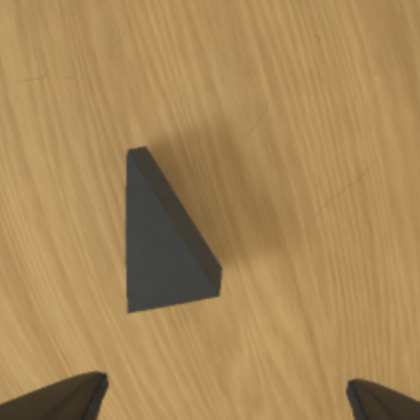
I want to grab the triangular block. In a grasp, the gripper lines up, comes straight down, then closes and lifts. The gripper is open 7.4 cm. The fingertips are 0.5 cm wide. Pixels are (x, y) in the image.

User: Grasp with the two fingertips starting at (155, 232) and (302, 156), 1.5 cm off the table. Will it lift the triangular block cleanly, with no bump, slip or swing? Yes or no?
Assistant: No
